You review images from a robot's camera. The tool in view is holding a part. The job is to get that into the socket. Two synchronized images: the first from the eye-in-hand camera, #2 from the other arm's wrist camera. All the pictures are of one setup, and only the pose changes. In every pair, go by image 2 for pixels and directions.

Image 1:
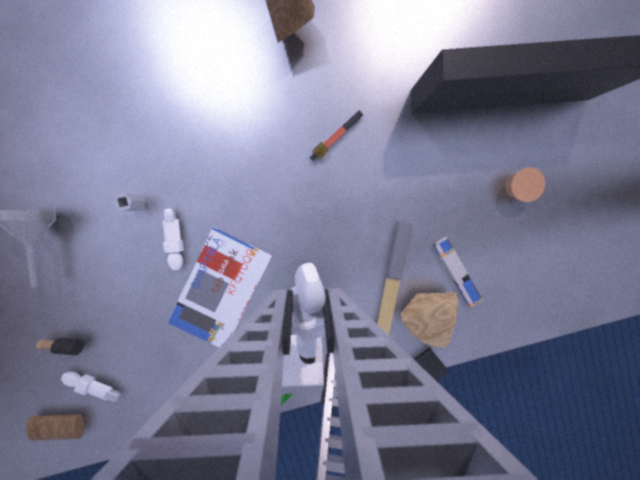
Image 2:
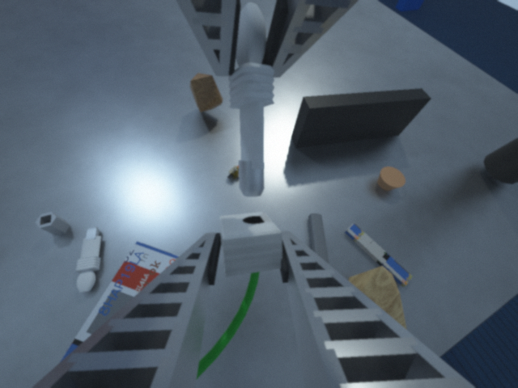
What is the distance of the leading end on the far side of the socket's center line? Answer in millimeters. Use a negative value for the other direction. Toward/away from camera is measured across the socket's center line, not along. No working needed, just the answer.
-2
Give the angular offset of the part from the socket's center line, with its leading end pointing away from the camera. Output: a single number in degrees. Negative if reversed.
0
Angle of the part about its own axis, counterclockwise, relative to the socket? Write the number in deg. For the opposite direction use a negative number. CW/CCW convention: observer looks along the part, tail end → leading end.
16
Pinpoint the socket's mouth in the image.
(255, 219)

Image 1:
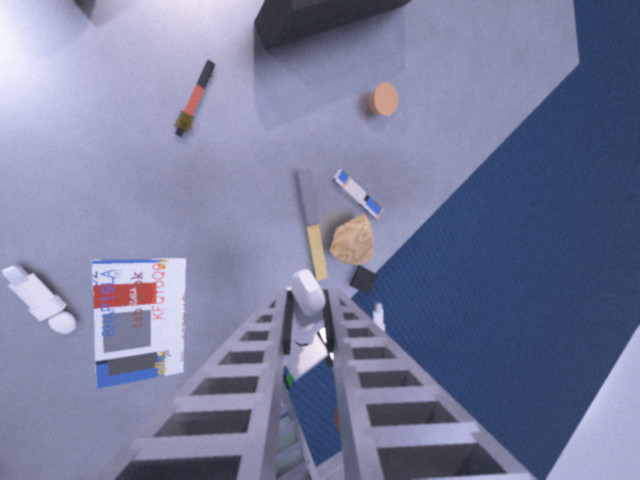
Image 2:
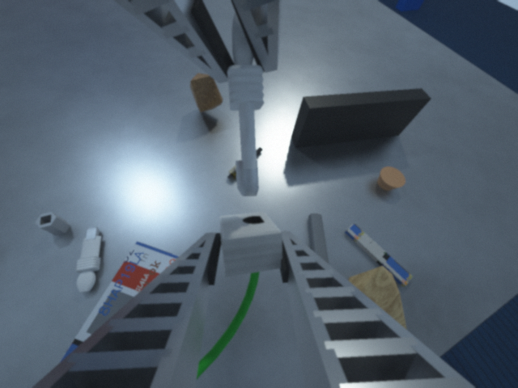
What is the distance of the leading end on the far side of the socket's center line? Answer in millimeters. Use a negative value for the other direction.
-1
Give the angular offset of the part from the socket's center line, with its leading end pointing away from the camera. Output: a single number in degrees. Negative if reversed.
-1
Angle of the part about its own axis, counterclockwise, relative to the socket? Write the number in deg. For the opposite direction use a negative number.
-6
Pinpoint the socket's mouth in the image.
(255, 219)

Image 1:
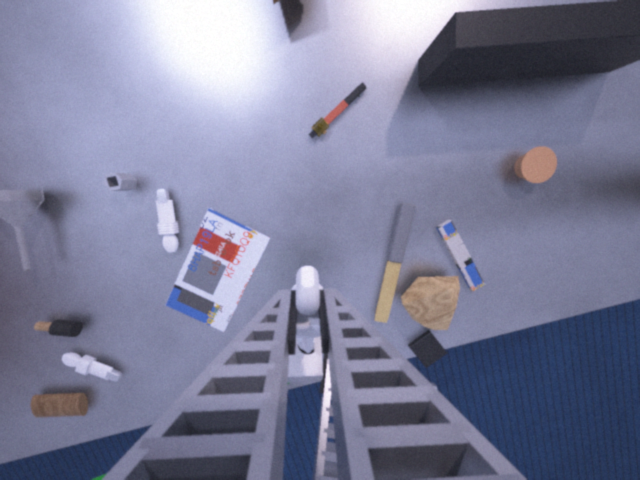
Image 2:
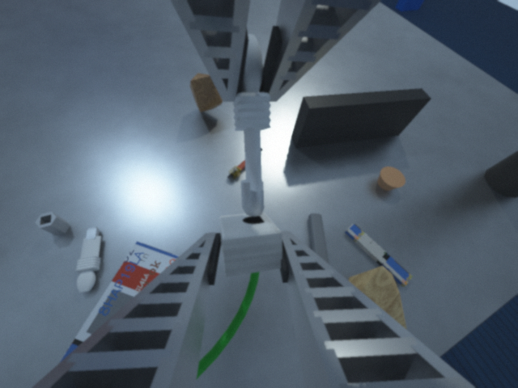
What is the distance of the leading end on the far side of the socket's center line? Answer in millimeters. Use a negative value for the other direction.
0
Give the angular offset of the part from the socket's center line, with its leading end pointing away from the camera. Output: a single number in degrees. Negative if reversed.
0
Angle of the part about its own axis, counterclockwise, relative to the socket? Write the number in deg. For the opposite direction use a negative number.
0
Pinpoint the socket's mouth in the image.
(255, 219)

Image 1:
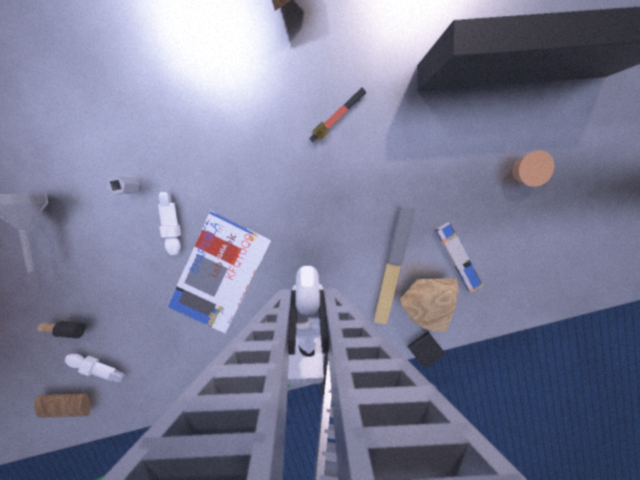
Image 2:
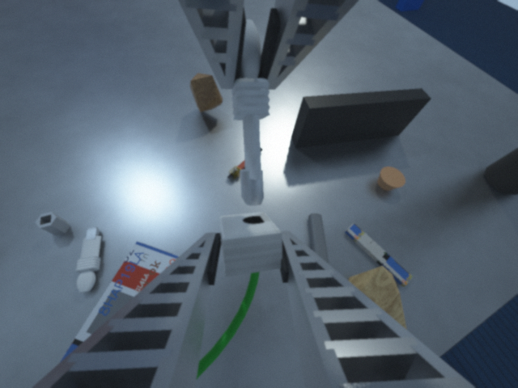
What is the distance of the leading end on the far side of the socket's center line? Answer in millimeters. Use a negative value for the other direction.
0
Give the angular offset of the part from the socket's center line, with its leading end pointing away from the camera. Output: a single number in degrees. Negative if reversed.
0
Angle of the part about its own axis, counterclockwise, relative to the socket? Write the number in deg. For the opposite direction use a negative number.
0
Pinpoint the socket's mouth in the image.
(255, 219)
